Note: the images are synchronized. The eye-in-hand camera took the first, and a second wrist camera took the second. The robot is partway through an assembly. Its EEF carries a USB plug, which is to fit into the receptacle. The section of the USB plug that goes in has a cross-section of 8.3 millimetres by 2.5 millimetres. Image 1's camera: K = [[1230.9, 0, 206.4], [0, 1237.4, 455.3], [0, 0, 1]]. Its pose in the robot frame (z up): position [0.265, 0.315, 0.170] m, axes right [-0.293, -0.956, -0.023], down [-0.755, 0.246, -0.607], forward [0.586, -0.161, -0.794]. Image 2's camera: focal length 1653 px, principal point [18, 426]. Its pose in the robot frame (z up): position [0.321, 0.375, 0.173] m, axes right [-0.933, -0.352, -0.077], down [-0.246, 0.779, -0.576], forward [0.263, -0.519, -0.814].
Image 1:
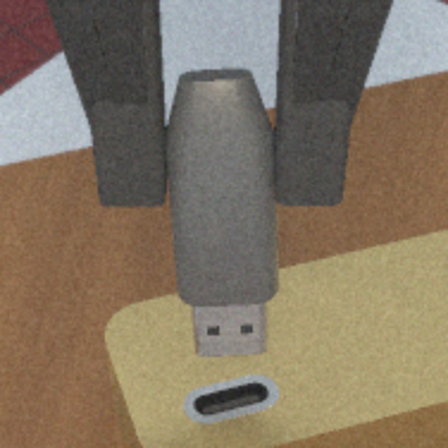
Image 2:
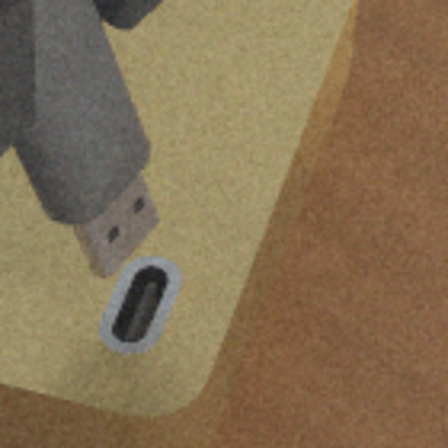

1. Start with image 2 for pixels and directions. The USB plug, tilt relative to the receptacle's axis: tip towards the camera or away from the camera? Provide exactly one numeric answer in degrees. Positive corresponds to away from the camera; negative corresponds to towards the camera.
-10
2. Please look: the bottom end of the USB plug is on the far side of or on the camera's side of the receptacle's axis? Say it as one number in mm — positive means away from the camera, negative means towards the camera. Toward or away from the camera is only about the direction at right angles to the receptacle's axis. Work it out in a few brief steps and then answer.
Image 2: tip at [127, 246], receptacle at [140, 304]
Image 1: tip at [231, 351], receptacle at [231, 399]
Let g be the gap along the axis, d the offset away from image 2's camera, and s the offset to the right in image 2
s ≈ -1.0 mm
In image 2 it looks 4.9 mm out along the axis: 0.64 g + 0.77 d = 4.9
In image 1 it looks 0.1 mm across the axis (right is positive): 0.8 d + 0.6 s = 0.1
Solving: g = 6.6 mm, d = 0.9 mm
=> 0.9
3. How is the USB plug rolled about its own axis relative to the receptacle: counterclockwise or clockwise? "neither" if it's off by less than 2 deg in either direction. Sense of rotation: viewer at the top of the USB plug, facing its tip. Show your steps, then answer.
Across its tip, its midline runs from [99, 278] to [155, 215]
Matched to the receptacle, that would run from [111, 280] to [143, 214]
So it's rolled about 17° clockwise
=> clockwise
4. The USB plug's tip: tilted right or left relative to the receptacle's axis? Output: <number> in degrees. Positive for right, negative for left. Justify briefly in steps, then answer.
Tip at [127, 246]
20 mm back along its center line: [43, 53]
If it were straight, that would be at [121, 68]
The difference has a component of 77.8 px left
At about 13.23 px/mm, that's 77.8 / 13.23 = 5.9 mm
Its top leans asin(5.9 / 20) = 17° that way, so its tip points right
=> 17
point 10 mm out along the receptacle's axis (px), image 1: [230, 339]
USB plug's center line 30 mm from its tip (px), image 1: [215, 81]
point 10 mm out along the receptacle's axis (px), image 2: [138, 227]
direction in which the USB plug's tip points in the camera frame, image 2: [0.36, 0.67, 0.65]
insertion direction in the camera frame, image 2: [0.08, 0.58, 0.81]
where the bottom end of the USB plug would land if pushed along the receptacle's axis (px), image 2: [129, 296]
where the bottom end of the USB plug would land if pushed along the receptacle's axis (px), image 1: [232, 390]
